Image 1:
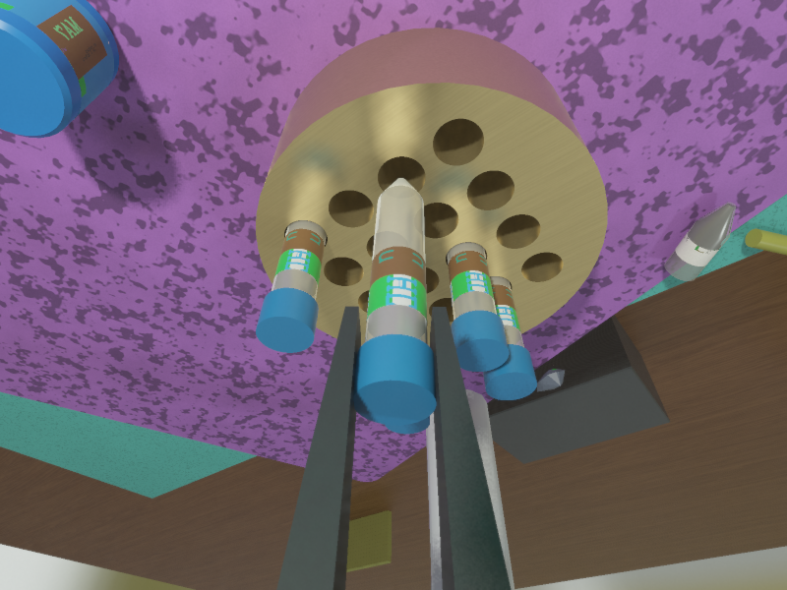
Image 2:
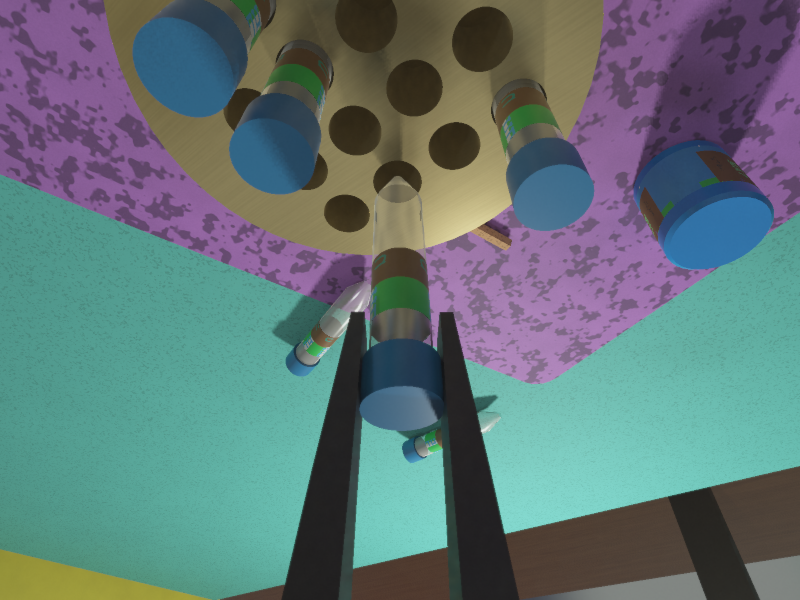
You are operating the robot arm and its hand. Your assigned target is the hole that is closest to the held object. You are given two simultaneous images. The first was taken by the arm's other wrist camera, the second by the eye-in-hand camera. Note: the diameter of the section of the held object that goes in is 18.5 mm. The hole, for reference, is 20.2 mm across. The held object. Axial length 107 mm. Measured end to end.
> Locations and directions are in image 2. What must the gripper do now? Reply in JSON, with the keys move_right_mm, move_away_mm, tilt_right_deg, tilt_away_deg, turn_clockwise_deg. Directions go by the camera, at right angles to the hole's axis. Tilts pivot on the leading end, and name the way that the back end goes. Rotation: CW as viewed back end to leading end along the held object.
{"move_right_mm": -0.1, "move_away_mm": 1.4, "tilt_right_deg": -1, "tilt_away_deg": 0, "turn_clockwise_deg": 0}
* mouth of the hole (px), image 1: (401, 178)
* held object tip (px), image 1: (401, 182)
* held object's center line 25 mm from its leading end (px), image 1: (400, 218)
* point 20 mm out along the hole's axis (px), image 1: (401, 206)
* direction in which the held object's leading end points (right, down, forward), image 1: [0.03, -0.71, 0.70]
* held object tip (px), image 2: (397, 180)
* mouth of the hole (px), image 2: (397, 182)
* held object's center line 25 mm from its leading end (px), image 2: (398, 217)
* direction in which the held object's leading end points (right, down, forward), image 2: [-0.01, -0.73, 0.69]
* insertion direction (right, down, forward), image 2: [0.01, -0.72, 0.69]
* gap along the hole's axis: 1 mm
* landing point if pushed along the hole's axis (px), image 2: (397, 179)
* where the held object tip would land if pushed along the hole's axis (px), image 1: (401, 181)
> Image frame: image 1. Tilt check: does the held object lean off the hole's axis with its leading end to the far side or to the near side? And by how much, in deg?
0 deg
